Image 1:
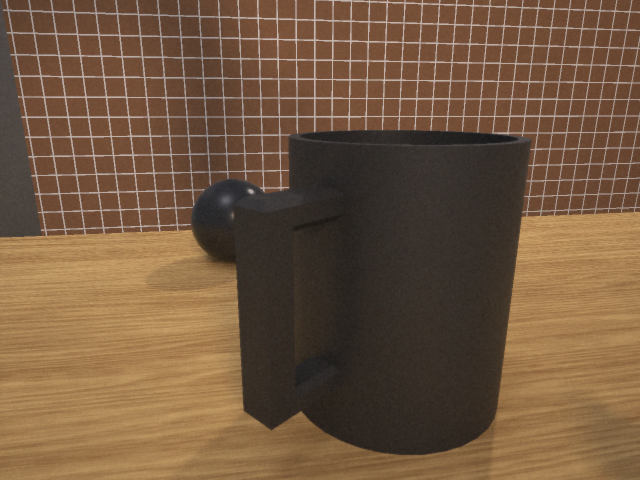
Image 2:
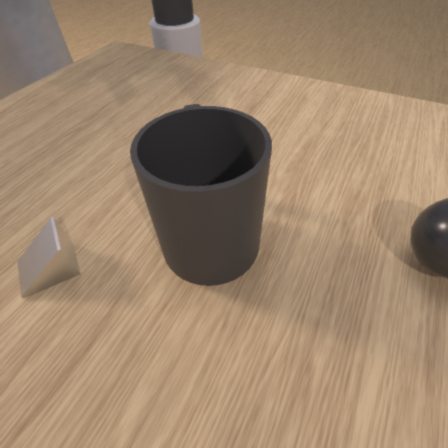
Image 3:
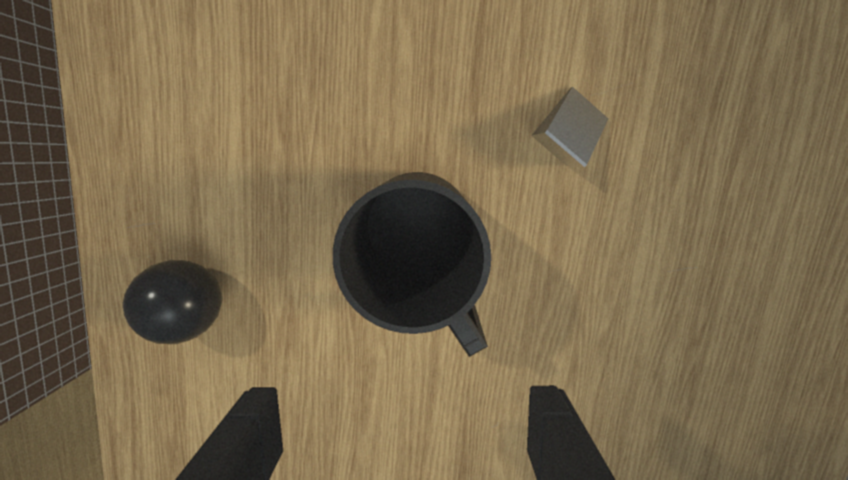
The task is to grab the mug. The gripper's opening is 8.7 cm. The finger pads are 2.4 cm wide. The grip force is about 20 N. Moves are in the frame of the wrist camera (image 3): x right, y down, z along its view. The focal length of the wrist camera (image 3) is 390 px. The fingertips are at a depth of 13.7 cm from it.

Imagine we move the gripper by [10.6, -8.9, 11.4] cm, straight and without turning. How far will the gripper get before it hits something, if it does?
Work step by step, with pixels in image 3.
Path of the gripper's tip: [403, 419] to [577, 200]
Height above the table: 15.4 cm to 2.2 cm
After 13.0 cm, a finger hits the mug at [469, 216].
Answer: About 13.0 cm

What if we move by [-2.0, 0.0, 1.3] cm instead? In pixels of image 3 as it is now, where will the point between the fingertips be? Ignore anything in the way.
[353, 404]

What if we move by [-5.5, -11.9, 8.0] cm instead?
[313, 140]

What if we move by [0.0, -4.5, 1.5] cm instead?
[405, 285]

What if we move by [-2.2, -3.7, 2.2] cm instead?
[352, 305]
